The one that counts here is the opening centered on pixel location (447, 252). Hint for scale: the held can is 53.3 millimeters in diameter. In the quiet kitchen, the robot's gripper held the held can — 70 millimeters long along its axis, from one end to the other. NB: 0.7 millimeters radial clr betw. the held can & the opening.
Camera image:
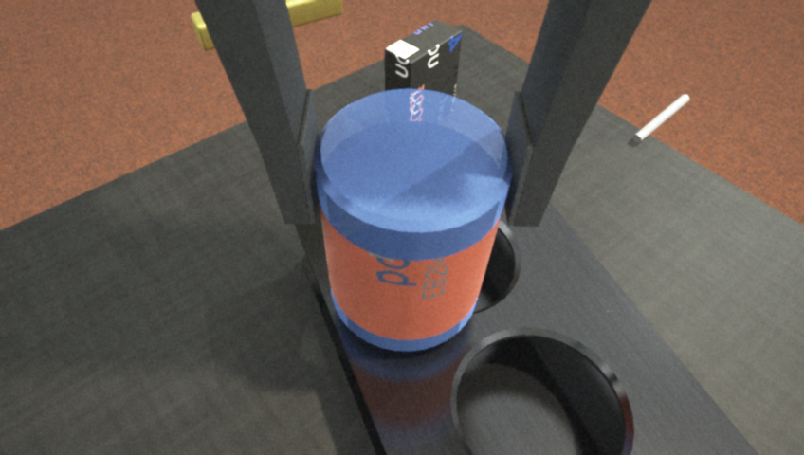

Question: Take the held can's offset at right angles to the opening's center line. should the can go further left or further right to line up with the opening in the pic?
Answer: further right
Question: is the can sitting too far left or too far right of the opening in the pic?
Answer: too far left
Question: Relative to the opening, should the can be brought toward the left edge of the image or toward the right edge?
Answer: It should be brought toward the right edge.
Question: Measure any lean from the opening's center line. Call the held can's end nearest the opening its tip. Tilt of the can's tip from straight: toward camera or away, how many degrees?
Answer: Away, 2°
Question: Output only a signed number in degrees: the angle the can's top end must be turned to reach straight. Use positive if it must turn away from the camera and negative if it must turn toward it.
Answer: 2
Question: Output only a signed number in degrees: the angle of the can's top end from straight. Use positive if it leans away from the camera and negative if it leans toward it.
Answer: -2
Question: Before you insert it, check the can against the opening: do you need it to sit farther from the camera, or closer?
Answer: Farther
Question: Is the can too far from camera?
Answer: No
